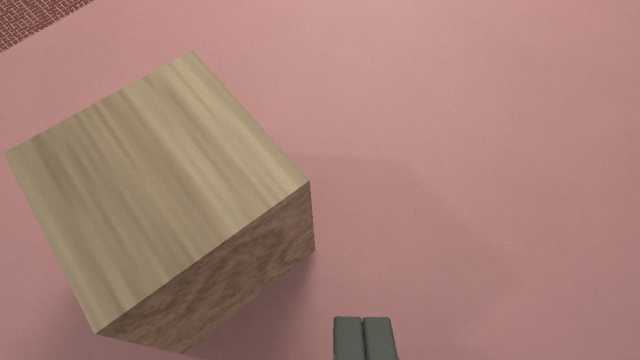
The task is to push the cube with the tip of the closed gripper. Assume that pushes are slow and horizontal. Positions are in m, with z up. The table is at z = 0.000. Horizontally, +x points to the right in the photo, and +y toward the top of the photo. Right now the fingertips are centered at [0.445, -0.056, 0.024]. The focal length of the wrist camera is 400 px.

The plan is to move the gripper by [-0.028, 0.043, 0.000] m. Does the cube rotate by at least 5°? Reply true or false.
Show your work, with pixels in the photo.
The push goes from [361, 326] to [275, 196].
In the photo, it goes mostly up.
The center of mass is at [187, 210]. Projected to the push's height, it's at [192, 216].
The push's line passes right of the center of mass.
Pushing up, right of the center of mass, turns it counterclockwise.
Answer: true

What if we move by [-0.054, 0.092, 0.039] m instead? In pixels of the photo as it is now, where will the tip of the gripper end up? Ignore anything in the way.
[187, 2]

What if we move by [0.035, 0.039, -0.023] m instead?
[442, 229]

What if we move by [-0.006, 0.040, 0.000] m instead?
[337, 204]
